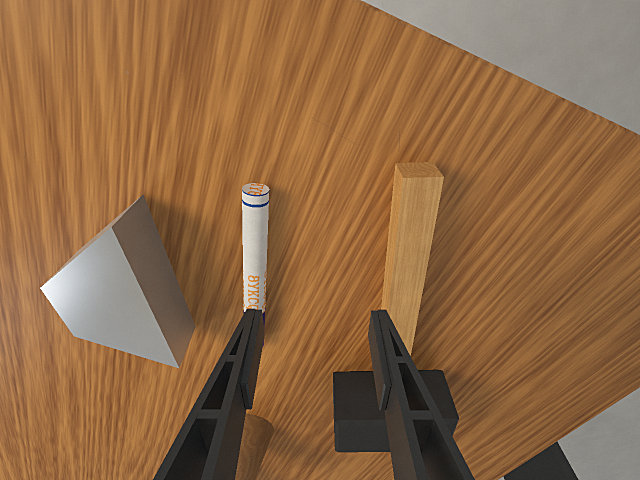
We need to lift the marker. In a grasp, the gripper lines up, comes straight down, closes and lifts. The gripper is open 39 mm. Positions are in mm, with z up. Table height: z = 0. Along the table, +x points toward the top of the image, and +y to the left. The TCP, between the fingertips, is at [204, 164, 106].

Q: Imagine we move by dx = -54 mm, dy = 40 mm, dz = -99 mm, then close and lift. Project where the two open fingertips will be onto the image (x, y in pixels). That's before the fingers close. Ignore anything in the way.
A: [233, 269] and [289, 269]

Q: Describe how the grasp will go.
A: It's held firmly, and lifts cleanly.

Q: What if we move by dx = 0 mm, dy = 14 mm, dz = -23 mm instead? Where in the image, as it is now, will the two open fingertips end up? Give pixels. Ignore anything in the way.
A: [237, 280] and [328, 281]

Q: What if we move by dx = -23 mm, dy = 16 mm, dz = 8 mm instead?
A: [224, 377] and [324, 378]

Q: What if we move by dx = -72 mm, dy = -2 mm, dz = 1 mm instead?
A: [281, 426] and [362, 426]

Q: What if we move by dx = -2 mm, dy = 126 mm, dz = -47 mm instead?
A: [17, 251] and [98, 252]

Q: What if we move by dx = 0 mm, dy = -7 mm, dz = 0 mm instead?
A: [283, 321] and [388, 322]

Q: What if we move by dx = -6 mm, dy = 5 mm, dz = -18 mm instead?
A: [258, 298] and [351, 299]

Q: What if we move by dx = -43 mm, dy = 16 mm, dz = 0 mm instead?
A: [236, 390] and [325, 390]

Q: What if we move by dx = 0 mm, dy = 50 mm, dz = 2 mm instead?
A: [124, 325] and [232, 326]
